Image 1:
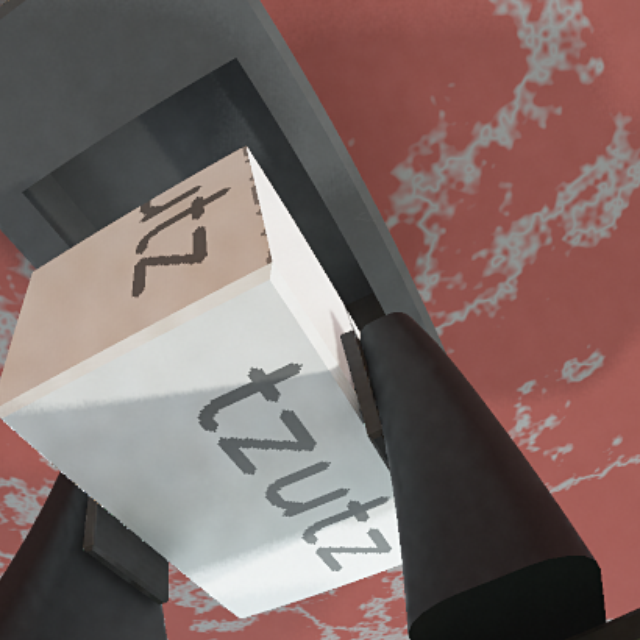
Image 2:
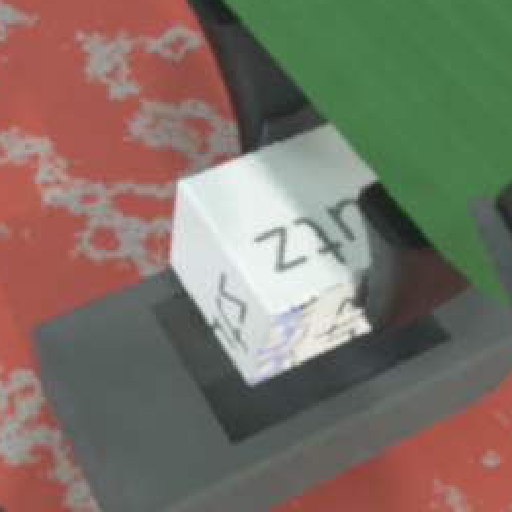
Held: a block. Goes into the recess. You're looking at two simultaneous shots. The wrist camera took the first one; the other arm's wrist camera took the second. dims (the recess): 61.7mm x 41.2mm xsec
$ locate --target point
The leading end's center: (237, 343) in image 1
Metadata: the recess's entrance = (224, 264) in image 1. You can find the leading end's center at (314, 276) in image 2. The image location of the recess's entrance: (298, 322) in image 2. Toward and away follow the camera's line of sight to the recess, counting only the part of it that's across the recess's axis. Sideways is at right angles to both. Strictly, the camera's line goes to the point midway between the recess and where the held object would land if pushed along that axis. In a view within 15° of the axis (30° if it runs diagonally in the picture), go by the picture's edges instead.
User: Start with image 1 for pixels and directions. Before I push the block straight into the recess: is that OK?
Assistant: Yes. It's lined up and straight, so guide it straight in.
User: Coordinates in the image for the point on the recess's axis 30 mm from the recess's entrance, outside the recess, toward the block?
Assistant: (235, 378)
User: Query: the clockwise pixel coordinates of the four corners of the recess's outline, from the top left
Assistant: (21, 192), (236, 57), (394, 331), (214, 414)
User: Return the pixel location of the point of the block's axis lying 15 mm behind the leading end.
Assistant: (244, 414)
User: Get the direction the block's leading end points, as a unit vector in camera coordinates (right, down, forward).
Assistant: [0.00, -0.66, 0.75]
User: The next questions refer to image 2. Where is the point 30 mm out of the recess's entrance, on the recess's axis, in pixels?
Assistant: (324, 251)
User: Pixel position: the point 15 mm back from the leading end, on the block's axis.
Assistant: (329, 235)
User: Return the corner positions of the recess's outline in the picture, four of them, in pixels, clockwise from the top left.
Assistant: (148, 306), (354, 217), (452, 338), (232, 445)
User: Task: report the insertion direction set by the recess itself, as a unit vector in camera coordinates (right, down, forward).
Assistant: [0.00, 0.51, 0.86]
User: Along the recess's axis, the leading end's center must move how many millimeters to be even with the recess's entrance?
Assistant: 22 mm
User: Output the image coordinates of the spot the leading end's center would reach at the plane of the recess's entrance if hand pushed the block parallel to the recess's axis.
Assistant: (296, 324)
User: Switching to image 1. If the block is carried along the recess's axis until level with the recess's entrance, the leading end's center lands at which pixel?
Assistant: (228, 266)
